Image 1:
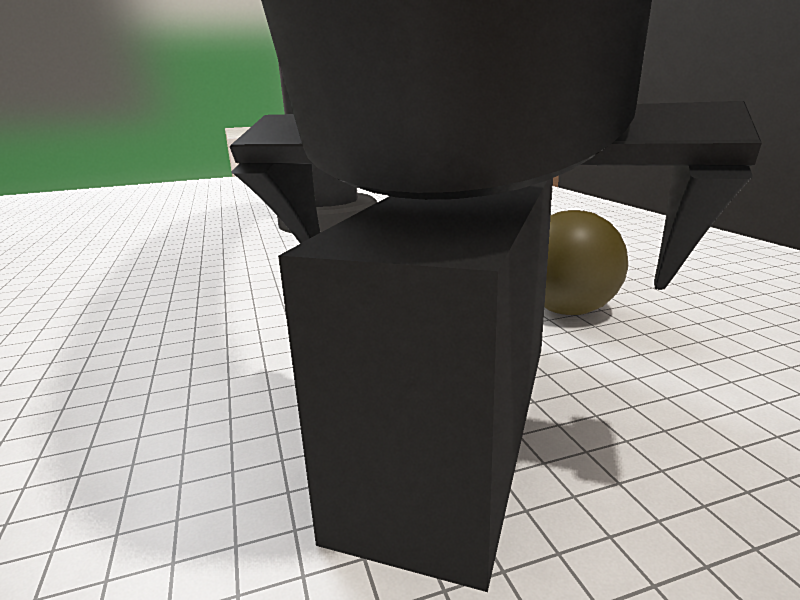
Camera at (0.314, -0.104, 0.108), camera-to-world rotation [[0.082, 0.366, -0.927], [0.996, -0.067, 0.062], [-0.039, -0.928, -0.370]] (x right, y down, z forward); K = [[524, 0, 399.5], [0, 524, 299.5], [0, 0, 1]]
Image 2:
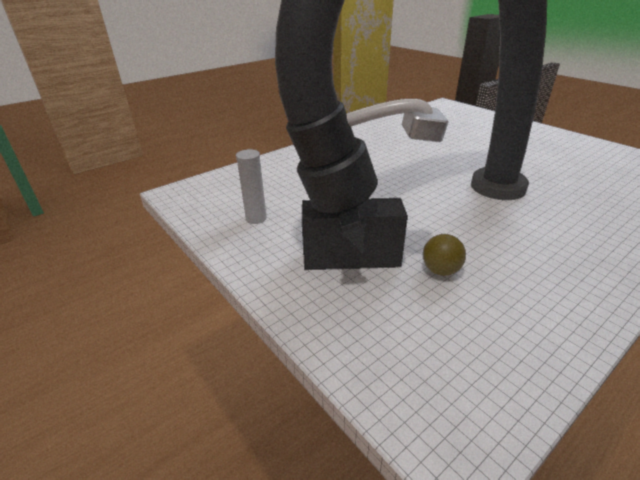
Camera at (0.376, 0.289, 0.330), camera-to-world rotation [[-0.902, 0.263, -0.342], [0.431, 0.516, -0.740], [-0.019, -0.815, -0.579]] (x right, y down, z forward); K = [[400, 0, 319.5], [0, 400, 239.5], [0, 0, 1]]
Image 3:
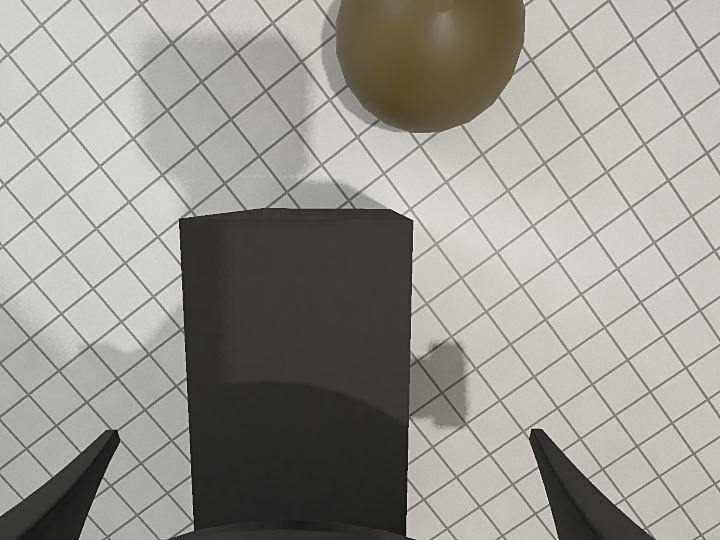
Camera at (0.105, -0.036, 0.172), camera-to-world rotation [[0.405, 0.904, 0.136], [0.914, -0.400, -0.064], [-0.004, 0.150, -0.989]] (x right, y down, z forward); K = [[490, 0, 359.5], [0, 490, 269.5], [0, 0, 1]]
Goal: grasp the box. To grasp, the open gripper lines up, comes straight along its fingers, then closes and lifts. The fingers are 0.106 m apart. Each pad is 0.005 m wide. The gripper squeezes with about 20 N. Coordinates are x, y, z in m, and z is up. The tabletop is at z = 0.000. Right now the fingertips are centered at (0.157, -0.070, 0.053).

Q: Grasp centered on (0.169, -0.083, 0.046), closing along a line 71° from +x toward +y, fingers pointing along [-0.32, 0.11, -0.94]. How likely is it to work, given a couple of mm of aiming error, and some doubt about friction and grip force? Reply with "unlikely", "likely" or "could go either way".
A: likely
